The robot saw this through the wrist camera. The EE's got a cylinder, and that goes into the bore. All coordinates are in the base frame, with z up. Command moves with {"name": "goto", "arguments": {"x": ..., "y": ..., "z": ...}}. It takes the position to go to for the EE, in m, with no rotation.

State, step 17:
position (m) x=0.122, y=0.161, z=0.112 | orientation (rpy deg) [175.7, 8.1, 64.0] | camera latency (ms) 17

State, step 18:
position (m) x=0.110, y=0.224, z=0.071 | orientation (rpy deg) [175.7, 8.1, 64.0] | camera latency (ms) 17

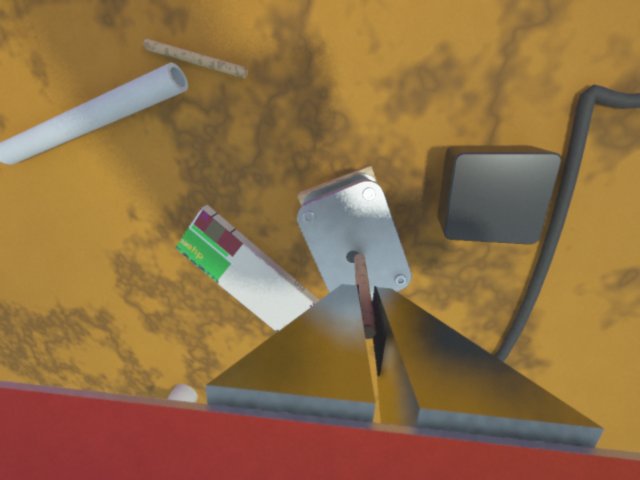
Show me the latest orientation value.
[175.7, 8.1, 64.0]
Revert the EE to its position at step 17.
{"name": "goto", "arguments": {"x": 0.122, "y": 0.161, "z": 0.112}}
